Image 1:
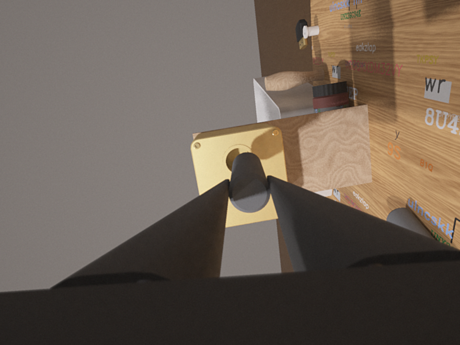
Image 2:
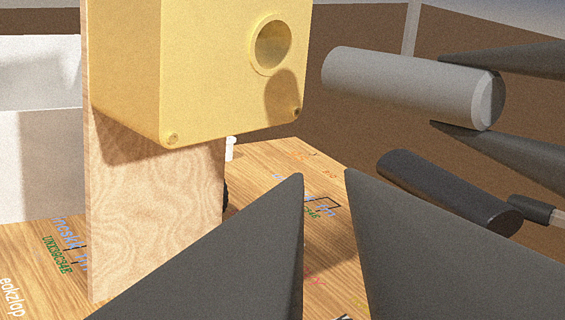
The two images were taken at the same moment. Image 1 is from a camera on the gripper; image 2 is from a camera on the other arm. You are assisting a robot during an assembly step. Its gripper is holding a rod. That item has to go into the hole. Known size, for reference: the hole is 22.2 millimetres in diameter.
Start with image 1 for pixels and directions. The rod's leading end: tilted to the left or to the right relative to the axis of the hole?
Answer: Right
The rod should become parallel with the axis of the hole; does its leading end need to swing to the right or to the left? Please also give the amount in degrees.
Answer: Left, 5 deg
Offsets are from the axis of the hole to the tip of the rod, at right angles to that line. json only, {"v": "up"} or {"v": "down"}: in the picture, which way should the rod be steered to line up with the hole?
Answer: {"v": "down"}
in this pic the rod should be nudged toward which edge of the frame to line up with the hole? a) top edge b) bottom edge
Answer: b
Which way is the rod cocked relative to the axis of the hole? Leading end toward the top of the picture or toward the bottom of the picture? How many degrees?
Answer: Up, 1 deg
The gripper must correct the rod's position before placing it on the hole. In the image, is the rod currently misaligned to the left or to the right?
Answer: To the right
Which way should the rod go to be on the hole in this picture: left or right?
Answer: left
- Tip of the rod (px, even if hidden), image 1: (247, 165)
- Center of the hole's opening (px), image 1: (238, 161)
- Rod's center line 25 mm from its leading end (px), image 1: (247, 173)
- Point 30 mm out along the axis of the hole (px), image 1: (242, 168)
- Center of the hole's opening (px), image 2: (273, 45)
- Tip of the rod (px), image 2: (335, 71)
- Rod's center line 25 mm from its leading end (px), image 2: (384, 80)
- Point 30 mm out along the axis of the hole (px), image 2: (323, 60)
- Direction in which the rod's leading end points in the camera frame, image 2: [-0.69, -0.23, 0.68]
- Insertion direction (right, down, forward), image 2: [-0.68, -0.32, 0.65]
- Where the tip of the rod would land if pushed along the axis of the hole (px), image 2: (276, 52)
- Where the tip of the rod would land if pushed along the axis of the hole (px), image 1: (242, 158)
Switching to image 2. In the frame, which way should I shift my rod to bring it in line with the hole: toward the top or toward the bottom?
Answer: top
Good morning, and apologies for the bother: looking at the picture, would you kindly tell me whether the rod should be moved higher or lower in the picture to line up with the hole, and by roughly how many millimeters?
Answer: Higher, by 2.5 mm
